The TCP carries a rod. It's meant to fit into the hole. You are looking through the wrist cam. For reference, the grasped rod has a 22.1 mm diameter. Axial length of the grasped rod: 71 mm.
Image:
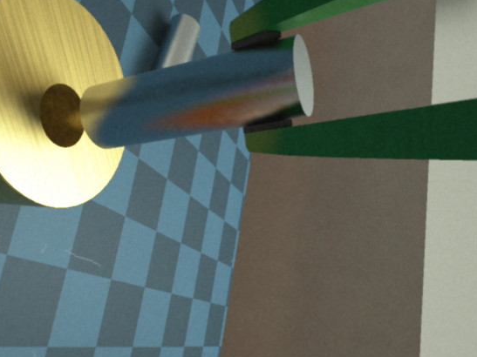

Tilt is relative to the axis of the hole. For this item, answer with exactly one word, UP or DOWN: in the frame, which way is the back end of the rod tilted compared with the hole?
UP
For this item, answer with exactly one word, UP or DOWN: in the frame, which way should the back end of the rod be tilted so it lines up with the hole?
DOWN
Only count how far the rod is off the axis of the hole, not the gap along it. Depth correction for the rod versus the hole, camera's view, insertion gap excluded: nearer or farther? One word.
nearer
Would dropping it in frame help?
No
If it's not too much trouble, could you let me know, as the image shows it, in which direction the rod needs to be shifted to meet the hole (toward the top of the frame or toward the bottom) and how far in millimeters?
Toward the top of the frame, 1.0 mm
